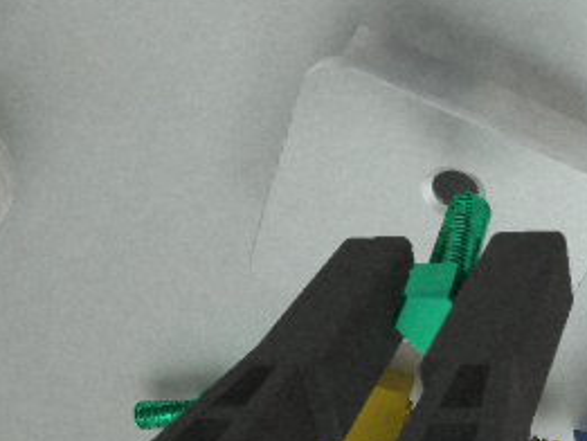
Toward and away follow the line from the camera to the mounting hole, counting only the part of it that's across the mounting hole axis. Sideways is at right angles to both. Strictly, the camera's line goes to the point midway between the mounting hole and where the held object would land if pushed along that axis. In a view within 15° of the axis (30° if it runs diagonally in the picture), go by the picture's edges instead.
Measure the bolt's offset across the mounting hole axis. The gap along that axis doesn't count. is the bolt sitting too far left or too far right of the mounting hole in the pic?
too far right

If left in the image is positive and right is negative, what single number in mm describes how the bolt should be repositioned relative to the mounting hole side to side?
+3 mm

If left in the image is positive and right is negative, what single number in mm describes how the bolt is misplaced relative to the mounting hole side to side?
-3 mm

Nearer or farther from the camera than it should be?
nearer

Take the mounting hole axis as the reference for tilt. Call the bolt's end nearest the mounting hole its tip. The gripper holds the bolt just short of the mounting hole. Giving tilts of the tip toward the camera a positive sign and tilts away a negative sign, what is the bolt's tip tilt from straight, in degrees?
-6.8°

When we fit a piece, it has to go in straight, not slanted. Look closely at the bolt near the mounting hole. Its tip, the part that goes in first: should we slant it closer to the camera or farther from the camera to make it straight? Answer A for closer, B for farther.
A

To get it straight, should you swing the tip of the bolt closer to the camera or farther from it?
closer
